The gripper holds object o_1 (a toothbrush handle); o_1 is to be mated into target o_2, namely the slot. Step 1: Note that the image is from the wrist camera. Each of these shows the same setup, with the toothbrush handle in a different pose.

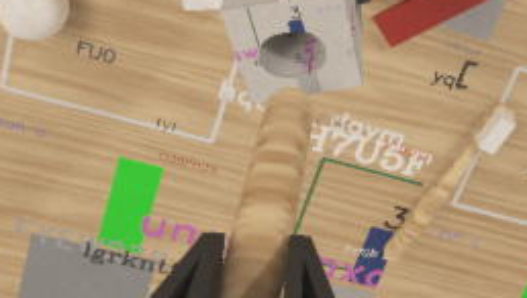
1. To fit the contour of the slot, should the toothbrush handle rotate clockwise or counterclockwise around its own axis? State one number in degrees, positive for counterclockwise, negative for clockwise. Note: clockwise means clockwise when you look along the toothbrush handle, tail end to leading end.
17.9
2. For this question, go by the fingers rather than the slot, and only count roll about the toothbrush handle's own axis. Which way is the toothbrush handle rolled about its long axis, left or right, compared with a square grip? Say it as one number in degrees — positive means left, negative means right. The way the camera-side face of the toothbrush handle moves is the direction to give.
-1.8
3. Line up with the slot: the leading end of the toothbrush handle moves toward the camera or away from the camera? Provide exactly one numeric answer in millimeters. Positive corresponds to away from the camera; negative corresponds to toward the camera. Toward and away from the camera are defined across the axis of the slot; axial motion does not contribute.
-3.3
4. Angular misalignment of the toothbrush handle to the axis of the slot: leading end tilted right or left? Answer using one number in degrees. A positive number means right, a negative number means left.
4.7
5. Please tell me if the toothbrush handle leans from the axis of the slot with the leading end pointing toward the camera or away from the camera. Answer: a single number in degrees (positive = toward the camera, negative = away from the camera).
4.0
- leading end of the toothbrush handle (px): (293, 95)

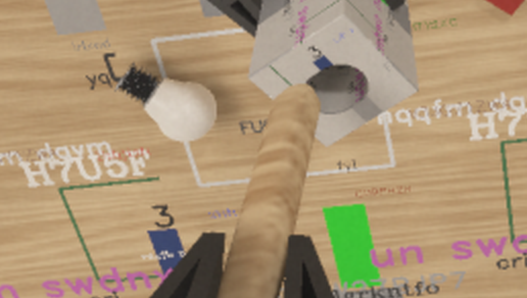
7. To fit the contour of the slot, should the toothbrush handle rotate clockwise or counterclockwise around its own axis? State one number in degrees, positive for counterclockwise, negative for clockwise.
13.7
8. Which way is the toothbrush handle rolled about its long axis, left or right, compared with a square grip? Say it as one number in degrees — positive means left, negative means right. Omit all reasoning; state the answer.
30.6
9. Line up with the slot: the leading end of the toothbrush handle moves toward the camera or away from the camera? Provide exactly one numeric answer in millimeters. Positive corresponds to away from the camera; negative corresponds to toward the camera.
2.8
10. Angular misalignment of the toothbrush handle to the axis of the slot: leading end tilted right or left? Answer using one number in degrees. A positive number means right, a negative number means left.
6.9
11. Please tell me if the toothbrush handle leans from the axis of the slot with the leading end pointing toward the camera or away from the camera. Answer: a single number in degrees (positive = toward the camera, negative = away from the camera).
5.4
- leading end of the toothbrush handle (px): (299, 92)

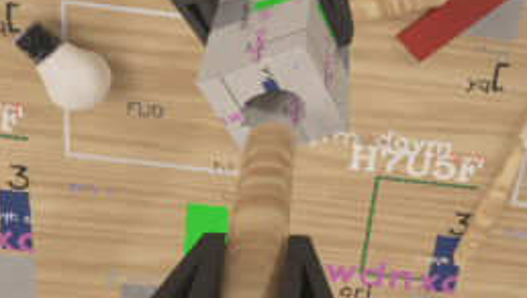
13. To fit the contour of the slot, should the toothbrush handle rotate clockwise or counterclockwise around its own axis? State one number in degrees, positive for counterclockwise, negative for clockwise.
27.1
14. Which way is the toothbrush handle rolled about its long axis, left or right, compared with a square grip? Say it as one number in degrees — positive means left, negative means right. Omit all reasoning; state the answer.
0.1
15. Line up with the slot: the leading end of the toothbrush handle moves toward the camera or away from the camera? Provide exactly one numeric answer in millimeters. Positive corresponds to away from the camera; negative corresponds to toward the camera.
3.6
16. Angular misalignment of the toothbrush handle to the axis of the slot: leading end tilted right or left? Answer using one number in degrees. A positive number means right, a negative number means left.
0.0
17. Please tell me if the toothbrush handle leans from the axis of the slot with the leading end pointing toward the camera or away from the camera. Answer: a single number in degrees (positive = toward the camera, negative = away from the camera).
-11.4
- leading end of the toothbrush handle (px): (272, 131)

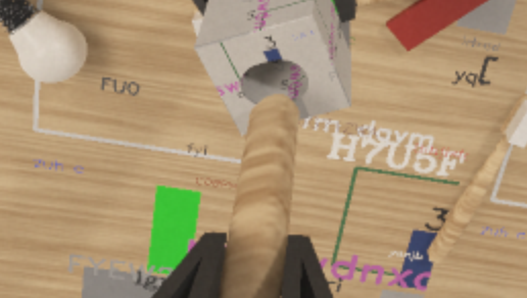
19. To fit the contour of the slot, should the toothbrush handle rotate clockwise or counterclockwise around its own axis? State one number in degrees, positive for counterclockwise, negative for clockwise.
0.0
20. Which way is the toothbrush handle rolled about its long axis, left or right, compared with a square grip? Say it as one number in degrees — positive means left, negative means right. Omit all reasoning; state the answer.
23.3
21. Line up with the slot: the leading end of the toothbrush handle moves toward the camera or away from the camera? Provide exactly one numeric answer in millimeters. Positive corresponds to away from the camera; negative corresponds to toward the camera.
-0.3
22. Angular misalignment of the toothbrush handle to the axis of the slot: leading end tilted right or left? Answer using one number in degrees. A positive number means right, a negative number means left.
0.4
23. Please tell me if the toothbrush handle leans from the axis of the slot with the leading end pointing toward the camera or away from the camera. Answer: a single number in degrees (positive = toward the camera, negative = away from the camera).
-0.1
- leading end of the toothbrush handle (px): (276, 102)

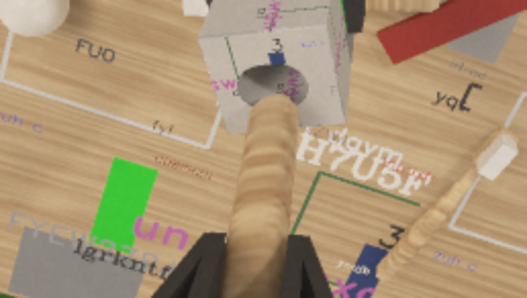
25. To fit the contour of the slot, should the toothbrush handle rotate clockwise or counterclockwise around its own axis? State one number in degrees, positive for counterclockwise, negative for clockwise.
-0.4
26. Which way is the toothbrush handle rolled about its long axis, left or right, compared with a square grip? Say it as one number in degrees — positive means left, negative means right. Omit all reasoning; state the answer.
14.4
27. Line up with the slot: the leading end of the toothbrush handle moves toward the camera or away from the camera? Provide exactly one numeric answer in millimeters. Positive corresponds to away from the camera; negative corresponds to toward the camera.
-4.1
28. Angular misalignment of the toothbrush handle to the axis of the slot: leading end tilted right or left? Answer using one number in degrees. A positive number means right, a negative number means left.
-3.1
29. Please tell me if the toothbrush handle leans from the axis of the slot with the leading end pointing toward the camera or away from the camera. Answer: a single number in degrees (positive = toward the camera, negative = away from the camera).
-1.1
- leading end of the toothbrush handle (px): (276, 102)
